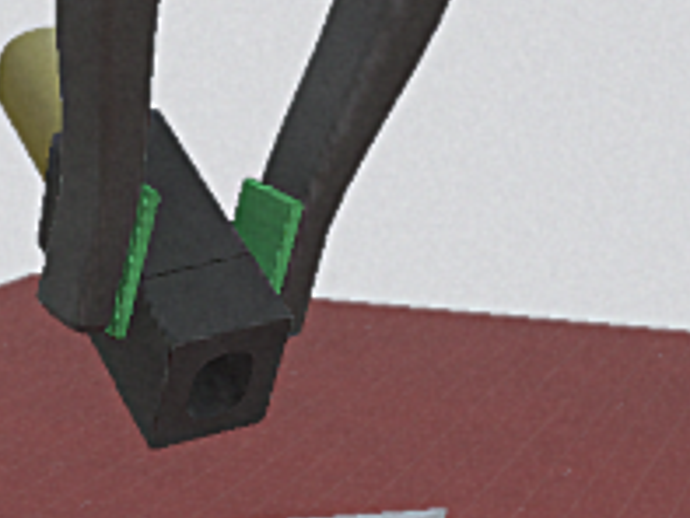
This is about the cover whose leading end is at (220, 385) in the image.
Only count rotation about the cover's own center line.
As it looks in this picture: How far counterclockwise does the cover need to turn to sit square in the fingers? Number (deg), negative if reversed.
-19
